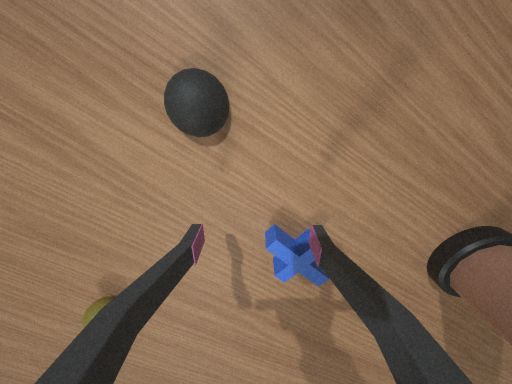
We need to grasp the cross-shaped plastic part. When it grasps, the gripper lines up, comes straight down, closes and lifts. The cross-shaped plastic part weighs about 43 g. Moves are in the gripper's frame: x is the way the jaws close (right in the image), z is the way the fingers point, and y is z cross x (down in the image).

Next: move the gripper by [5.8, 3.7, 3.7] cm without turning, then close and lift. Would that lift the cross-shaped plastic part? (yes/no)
no
